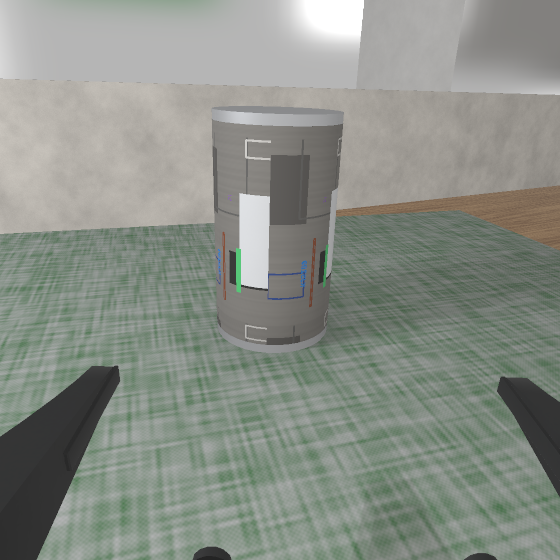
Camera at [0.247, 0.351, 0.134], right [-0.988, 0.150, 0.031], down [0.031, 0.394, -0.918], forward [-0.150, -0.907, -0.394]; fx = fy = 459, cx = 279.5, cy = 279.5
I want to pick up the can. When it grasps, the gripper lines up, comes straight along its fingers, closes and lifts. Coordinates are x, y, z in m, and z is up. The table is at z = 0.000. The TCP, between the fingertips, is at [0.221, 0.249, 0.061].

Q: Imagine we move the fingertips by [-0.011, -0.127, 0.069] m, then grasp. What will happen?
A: The fingers miss it, and close on air.
